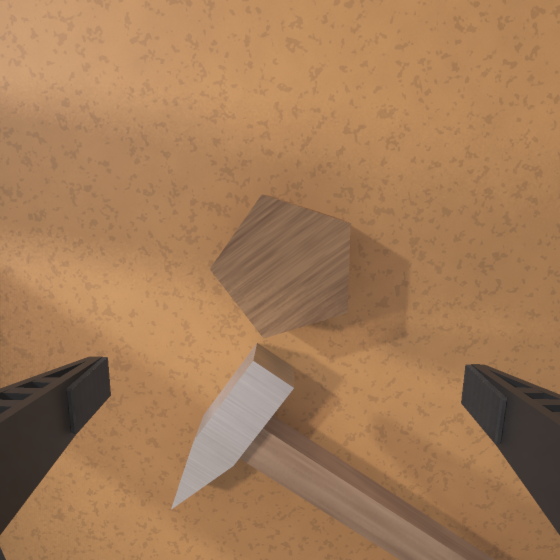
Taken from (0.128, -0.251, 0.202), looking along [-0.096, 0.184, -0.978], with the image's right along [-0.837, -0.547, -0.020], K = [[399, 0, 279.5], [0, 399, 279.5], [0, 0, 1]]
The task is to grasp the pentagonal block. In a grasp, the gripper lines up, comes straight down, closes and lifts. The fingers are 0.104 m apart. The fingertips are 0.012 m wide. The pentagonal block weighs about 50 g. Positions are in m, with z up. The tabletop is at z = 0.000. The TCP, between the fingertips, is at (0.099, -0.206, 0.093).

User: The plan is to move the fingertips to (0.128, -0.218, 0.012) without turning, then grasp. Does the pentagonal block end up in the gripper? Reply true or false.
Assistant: true

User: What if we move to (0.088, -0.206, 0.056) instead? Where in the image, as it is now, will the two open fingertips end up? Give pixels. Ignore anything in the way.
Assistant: (177, 349) and (445, 354)

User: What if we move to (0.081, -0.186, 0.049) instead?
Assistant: (171, 391) and (421, 396)

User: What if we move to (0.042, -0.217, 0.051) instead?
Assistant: (289, 384) and (547, 390)

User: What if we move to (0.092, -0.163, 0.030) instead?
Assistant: (138, 396) and (359, 401)
